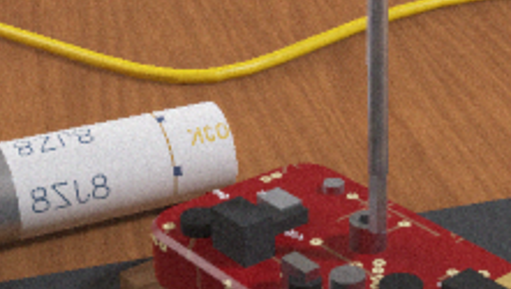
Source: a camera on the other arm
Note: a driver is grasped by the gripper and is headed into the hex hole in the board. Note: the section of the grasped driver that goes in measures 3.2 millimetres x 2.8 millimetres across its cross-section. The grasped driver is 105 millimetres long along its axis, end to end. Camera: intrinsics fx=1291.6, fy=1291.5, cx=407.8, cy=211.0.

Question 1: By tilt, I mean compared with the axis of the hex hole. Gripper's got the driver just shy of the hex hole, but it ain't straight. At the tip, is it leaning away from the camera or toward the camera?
Toward
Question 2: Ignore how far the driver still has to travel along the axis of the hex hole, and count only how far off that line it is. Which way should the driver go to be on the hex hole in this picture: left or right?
left
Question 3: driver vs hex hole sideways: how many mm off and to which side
2 mm, right
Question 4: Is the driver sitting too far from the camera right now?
No
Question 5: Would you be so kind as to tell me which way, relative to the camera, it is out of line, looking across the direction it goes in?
Toward the camera
